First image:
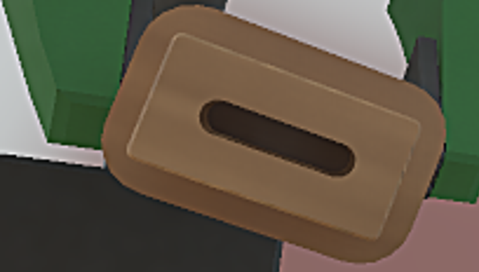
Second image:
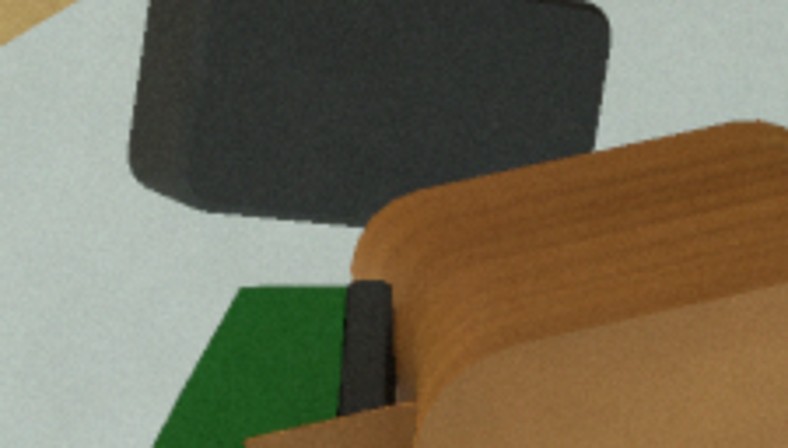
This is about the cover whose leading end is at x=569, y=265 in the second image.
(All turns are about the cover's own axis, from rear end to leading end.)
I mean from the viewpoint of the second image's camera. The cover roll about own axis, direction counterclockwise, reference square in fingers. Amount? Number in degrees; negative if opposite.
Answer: 12
